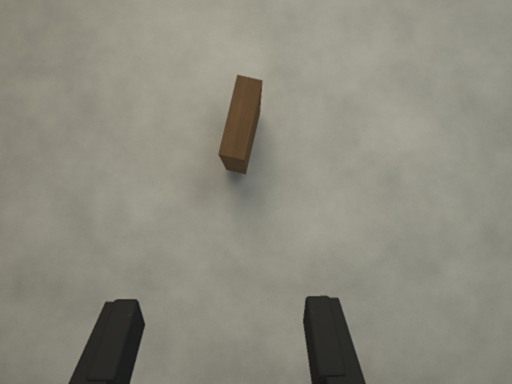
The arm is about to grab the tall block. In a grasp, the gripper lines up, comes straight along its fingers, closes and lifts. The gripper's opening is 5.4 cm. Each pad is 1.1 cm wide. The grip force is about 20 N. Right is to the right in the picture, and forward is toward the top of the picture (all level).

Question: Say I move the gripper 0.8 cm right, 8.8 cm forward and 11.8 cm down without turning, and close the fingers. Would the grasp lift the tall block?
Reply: Yes

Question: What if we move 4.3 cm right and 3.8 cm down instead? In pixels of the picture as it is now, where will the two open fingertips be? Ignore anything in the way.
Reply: (266, 290) and (389, 288)

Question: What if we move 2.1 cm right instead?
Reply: (205, 310) and (366, 307)

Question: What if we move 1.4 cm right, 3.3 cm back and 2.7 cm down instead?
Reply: (194, 379) and (328, 377)
